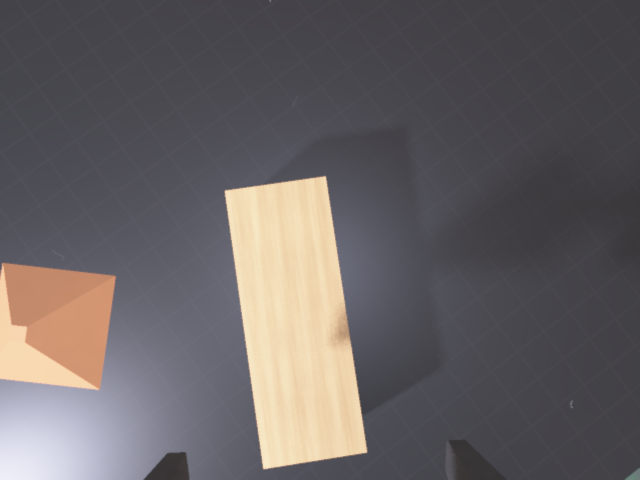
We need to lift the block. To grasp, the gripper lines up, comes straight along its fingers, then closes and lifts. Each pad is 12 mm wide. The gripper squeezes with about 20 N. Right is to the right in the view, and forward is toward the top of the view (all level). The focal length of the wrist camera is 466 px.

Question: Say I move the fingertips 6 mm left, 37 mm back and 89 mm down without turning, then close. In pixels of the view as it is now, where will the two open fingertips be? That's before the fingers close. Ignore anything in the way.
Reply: [221, 463] and [383, 456]

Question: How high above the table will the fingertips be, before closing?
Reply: 4 mm

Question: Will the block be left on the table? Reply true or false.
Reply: true

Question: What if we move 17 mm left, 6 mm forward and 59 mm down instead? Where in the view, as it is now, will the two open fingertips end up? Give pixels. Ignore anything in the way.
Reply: [185, 393] and [369, 385]

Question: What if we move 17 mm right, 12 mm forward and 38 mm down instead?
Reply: [256, 393] and [459, 385]

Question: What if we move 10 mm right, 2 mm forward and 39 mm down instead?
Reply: [239, 417] and [443, 408]
